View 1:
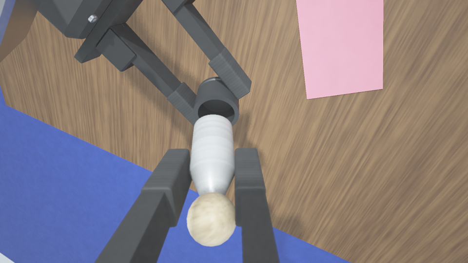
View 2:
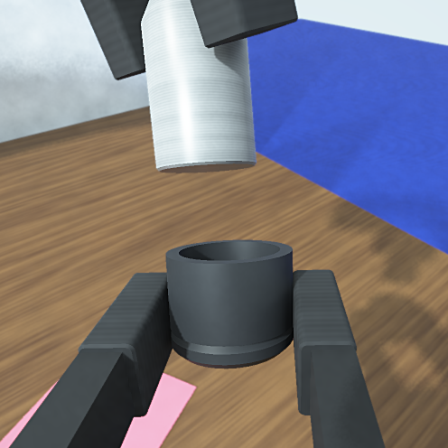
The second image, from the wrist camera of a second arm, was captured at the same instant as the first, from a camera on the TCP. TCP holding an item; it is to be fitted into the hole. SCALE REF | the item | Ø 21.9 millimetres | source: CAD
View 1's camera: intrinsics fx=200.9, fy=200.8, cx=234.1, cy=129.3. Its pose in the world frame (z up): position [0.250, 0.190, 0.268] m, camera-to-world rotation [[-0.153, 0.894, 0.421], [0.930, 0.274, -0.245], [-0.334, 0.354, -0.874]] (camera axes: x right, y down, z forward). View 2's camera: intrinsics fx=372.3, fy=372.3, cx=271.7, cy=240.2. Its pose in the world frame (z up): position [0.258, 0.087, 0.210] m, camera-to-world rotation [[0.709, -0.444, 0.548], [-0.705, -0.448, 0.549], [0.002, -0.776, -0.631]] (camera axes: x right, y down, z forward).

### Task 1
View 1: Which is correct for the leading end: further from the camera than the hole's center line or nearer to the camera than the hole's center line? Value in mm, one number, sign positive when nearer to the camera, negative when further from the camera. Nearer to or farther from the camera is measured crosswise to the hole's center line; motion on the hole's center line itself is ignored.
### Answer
6

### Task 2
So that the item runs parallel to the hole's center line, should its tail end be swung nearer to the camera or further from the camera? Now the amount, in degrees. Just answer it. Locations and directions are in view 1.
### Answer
1° further

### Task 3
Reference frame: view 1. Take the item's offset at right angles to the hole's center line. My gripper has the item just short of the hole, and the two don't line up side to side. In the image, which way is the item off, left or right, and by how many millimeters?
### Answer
Left, 1 mm

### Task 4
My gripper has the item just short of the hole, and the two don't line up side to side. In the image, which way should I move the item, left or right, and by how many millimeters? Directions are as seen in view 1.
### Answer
Right, 1 mm

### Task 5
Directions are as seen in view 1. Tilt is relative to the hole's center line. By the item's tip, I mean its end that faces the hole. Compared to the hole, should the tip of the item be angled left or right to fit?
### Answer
Right.

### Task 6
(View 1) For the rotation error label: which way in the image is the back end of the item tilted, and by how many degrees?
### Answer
Right, 4°
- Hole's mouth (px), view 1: [216, 114]
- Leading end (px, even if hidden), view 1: [213, 128]
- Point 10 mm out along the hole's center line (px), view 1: [215, 124]
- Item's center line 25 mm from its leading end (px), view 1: [212, 164]
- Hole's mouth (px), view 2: [230, 249]
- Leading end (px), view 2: [207, 168]
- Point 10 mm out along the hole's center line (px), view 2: [228, 208]
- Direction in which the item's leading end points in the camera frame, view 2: [0.07, 0.99, 0.12]
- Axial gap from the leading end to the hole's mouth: 19 mm
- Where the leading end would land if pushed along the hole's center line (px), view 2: [211, 253]
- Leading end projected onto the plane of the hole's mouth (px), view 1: [215, 107]
